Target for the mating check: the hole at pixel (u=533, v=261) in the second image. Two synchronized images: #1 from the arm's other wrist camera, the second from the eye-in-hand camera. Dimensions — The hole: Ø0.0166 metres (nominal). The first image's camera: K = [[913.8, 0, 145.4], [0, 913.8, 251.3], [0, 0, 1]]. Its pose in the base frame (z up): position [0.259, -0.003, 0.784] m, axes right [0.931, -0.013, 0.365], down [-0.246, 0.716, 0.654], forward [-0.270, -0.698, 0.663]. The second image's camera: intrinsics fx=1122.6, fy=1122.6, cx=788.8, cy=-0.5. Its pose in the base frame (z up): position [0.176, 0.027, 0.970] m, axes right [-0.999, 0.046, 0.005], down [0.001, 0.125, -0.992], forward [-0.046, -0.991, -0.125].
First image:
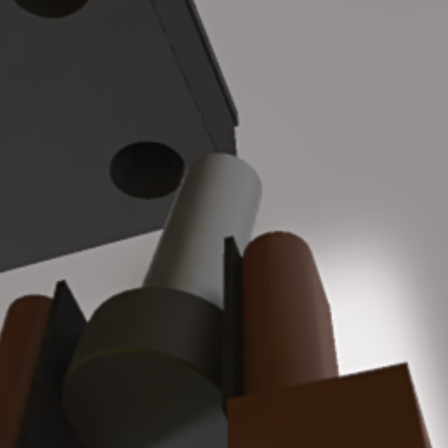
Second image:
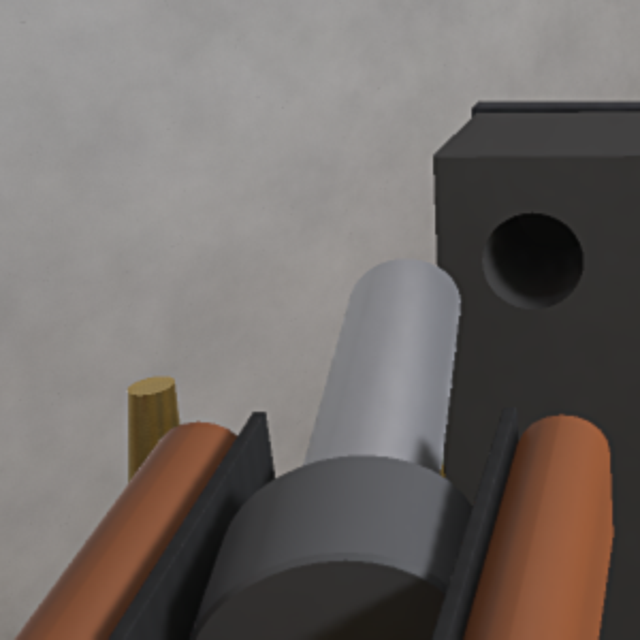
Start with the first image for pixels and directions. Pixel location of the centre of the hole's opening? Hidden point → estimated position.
[147, 171]
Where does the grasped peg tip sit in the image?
[224, 182]
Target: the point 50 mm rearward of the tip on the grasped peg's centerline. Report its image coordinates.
[170, 351]
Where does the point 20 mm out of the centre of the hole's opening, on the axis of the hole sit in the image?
[146, 236]
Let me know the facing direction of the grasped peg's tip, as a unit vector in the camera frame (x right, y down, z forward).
[0.24, -0.60, 0.77]
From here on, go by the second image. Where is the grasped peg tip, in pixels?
[406, 297]
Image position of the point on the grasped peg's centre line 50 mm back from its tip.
[356, 551]
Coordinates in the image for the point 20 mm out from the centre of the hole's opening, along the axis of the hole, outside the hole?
[508, 309]
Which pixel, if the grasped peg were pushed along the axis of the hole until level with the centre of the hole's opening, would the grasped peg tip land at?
[427, 269]
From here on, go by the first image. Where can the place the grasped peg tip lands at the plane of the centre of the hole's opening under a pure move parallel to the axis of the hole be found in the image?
[221, 145]
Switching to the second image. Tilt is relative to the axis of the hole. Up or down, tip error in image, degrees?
Up 12°
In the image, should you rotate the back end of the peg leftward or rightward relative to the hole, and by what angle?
Leftward, 9°
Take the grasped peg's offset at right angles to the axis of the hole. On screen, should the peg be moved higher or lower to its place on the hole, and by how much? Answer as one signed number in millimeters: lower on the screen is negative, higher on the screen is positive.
+1.1 mm
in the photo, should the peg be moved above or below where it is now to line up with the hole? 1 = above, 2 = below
1
